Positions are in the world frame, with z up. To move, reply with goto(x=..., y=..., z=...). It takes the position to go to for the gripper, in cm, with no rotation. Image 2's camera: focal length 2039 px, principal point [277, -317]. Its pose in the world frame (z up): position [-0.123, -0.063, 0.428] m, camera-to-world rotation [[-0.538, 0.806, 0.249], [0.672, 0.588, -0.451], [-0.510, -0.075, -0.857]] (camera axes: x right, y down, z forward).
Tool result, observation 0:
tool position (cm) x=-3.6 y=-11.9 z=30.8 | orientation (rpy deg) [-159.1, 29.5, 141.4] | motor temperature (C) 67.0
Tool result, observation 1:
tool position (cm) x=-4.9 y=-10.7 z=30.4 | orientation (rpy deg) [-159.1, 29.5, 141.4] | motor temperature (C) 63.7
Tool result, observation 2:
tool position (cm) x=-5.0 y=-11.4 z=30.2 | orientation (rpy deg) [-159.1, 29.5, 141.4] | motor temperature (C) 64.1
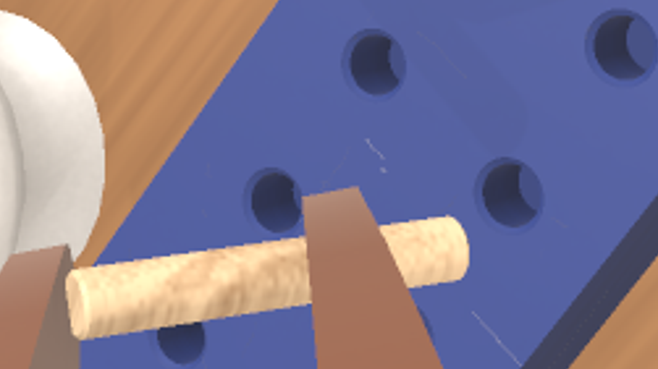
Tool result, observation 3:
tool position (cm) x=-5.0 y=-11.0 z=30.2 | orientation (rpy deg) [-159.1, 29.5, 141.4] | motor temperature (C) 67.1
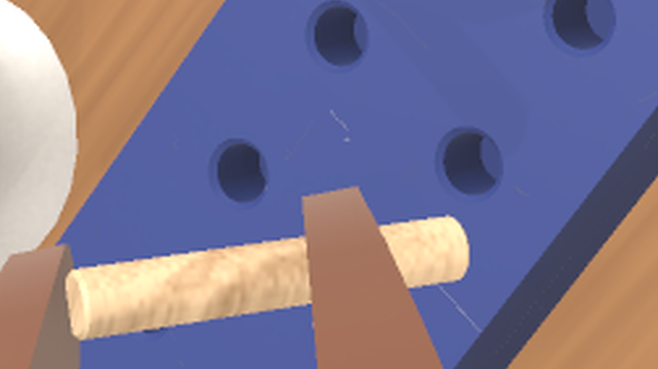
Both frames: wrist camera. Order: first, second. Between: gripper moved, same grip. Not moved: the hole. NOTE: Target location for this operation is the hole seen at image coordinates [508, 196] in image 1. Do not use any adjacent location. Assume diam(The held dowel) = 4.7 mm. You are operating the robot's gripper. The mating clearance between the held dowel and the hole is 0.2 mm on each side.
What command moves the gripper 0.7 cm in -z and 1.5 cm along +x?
goto(x=-3.5, y=-11.0, z=29.5)
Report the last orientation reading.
[-159.1, 29.5, 141.4]
